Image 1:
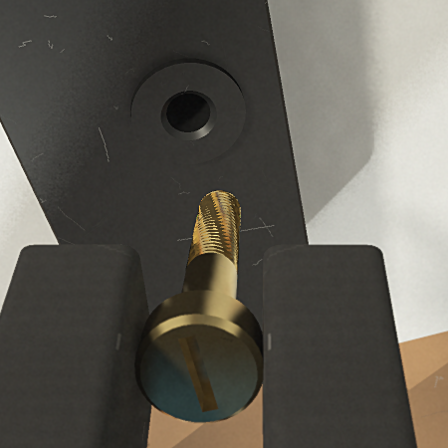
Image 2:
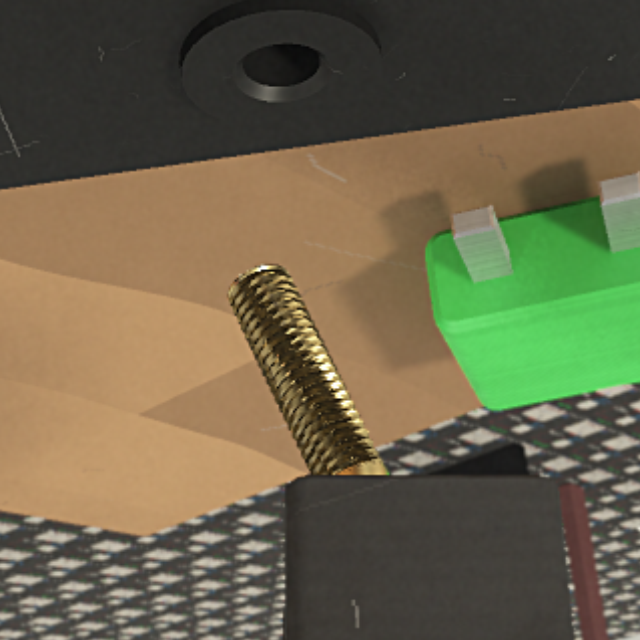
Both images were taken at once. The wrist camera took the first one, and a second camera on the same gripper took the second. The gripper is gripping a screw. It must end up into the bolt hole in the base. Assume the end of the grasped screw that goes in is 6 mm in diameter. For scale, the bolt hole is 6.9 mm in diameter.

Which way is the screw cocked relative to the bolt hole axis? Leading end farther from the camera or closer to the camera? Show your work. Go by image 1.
If it were straight, the screw would be seen about 37° from end-on
It's seen about 21° from end-on
Its tail end leans 37 - 21 = 16° closer to the camera, so its leading end points farther from the camera
Answer: Farther
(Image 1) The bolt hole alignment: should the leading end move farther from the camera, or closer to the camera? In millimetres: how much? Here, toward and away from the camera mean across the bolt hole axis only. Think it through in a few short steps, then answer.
Image 1: leading end at [219, 209], bolt hole at [189, 116]
Image 2: leading end at [258, 285], bolt hole at [282, 73]
Let g be the gap along the axis, d the offset away from image 1's camera, and s the offset to the right in image 1
s ≈ 1.7 mm
In image 1 it looks 13.3 mm out along the axis: 0.49 g + 0.87 d - 0.01 s = 13.3
In image 2 it looks 17.0 mm out along the axis: 0.83 g + 0.02 d + 0.55 s = 17.0
Solving: g = 19.2 mm, d = 4.5 mm
Answer: 4.5 mm closer
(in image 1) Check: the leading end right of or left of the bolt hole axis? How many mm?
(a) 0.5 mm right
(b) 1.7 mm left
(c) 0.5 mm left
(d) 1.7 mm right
d
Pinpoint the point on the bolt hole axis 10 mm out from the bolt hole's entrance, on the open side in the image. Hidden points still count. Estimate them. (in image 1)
[195, 150]
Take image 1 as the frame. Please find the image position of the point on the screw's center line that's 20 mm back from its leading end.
[211, 272]
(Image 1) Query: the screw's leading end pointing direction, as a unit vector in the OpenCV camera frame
[0.00, -0.40, 0.92]
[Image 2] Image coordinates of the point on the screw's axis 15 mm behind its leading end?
[325, 425]
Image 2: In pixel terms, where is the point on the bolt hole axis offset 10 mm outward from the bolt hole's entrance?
[295, 174]
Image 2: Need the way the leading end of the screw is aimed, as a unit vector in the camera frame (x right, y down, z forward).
[-0.43, -0.84, 0.33]
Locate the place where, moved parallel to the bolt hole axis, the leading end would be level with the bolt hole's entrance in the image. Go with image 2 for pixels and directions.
[235, 89]
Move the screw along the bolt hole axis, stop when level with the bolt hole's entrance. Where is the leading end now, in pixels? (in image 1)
[204, 138]
